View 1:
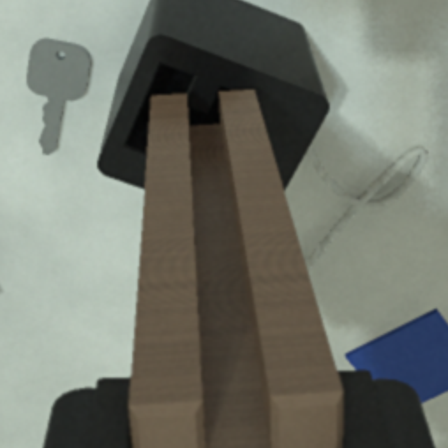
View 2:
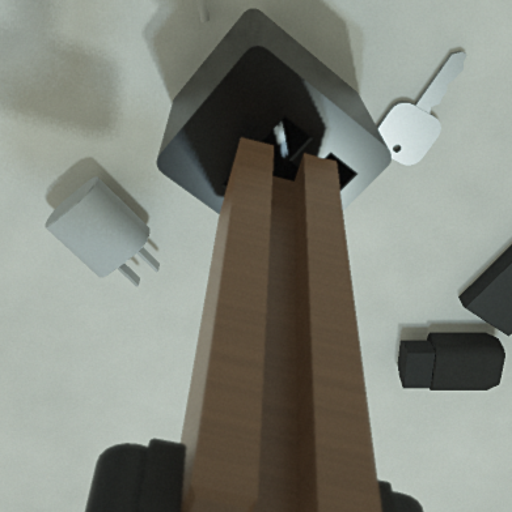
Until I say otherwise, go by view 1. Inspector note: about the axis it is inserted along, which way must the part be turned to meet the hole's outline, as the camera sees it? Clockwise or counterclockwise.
clockwise
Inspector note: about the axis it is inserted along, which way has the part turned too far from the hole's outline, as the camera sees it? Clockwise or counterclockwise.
counterclockwise
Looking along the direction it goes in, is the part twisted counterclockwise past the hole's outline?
Yes.
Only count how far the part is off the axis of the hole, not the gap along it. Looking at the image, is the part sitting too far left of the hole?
No
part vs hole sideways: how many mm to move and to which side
5 mm, left
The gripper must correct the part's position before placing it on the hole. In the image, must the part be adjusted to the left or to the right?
To the left
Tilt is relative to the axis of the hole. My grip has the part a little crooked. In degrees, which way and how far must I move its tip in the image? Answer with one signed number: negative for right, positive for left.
-2°
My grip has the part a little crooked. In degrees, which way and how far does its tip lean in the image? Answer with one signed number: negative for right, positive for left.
2°
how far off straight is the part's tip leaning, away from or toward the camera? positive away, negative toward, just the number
+6°
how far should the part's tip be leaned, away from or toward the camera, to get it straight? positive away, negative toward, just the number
-6°
